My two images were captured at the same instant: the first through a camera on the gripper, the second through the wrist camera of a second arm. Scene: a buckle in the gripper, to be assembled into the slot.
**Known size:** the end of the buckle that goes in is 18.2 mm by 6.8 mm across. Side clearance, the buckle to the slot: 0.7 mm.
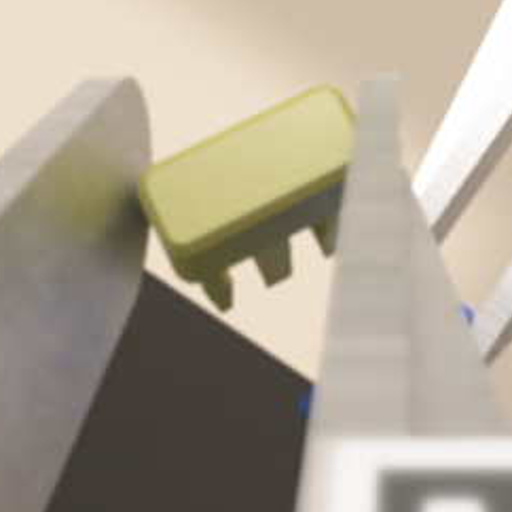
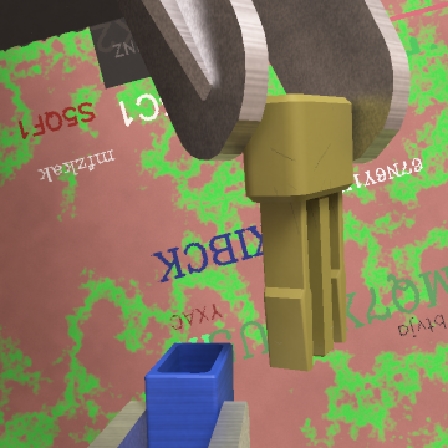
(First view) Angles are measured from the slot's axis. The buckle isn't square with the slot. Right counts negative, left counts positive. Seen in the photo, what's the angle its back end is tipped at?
-5°
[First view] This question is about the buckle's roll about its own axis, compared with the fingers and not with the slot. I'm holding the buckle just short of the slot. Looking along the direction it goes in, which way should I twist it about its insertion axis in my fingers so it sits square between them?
Clockwise
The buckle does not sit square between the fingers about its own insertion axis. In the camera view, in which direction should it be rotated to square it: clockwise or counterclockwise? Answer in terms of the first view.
Clockwise
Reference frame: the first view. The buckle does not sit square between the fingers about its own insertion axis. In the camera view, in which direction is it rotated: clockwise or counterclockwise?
Counterclockwise
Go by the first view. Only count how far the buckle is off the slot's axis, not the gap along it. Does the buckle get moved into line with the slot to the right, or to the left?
right
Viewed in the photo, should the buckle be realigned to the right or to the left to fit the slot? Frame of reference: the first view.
Right
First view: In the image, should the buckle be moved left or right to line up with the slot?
Right
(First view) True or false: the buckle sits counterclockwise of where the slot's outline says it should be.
False.
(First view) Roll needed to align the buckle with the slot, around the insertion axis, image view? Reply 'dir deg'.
ccw 24
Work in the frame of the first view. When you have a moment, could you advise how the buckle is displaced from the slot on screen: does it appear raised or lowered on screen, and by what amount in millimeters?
Raised, 12 mm
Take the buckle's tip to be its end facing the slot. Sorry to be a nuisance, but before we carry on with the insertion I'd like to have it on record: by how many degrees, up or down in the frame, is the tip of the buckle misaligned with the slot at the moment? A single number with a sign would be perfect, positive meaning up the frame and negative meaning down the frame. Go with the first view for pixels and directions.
-2°
